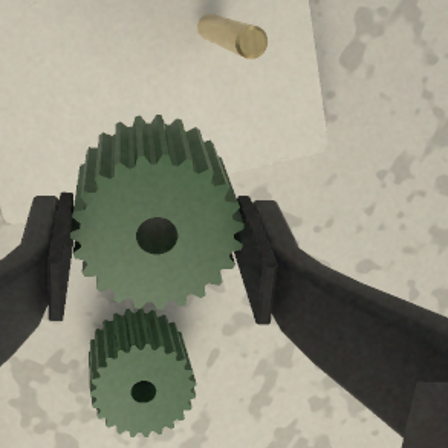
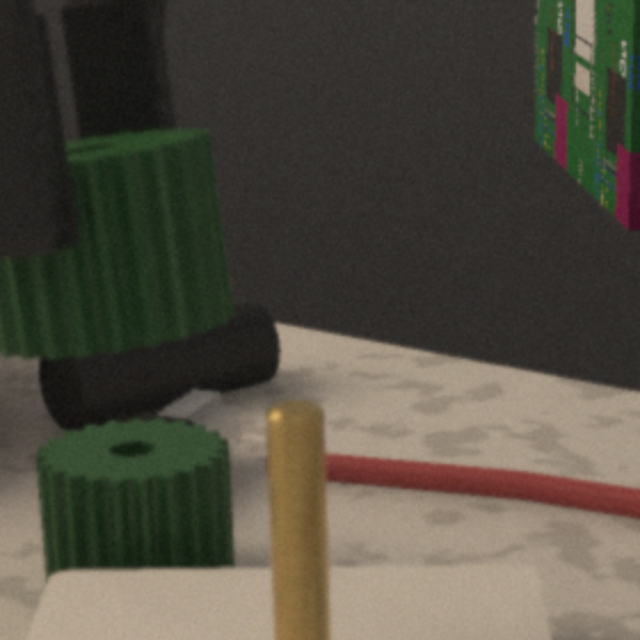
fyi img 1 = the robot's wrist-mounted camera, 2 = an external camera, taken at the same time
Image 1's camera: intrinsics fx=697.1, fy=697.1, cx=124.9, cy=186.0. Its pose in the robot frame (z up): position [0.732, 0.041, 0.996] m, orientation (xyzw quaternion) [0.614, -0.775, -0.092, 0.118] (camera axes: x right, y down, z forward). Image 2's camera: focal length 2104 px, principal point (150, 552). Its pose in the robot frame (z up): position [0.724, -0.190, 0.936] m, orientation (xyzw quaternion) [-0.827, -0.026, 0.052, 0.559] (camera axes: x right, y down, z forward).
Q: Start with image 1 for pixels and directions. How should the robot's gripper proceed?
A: Swing the held cog's rear end 3.7 degrees to the right and 6.4 degrees toward the top of the picture, pivoting on its leading end. Shift the held cog 18.0 mm to the right and 25.7 mm toward the top of the picture. Then slide it straight on.
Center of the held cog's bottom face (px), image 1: (151, 185)
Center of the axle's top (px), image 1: (252, 42)
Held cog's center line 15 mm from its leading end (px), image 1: (155, 221)
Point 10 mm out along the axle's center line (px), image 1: (267, 48)
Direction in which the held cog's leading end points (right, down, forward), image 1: [-0.01, -0.39, 0.92]
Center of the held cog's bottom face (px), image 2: (112, 330)
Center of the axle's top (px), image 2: (294, 406)
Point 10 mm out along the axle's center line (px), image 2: (291, 310)
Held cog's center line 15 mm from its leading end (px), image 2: (92, 196)
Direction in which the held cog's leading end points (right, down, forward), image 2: [0.14, 0.95, 0.27]
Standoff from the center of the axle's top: 1.9 mm
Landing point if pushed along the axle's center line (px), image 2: (113, 347)
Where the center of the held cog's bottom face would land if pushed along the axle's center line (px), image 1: (150, 182)
